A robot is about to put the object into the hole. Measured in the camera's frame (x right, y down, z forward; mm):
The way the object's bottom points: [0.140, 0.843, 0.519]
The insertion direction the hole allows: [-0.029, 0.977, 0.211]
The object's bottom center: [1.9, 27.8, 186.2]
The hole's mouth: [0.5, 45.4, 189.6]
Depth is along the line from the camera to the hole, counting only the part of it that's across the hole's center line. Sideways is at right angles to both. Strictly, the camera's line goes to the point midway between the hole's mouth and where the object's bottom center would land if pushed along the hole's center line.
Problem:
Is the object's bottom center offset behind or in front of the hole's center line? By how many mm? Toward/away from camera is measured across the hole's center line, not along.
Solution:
1 mm behind
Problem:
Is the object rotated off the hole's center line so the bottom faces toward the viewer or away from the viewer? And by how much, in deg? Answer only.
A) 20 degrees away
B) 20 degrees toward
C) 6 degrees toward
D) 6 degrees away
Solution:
A
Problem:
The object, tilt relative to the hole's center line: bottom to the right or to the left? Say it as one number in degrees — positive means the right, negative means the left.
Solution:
+9
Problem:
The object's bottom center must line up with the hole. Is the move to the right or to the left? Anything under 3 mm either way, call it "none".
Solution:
none
